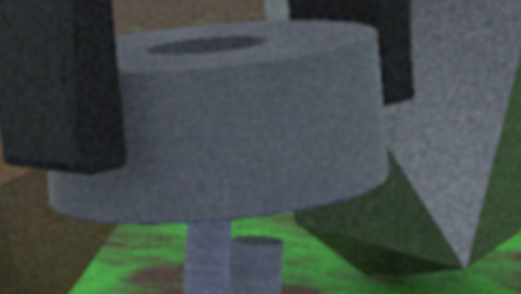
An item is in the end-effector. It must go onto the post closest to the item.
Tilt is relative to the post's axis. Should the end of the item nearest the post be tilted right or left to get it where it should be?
left
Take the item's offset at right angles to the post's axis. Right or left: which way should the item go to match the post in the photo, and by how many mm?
Right, 4.9 mm
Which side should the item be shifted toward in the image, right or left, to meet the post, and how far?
Right, 4.9 mm
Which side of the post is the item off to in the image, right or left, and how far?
Left, 4.9 mm
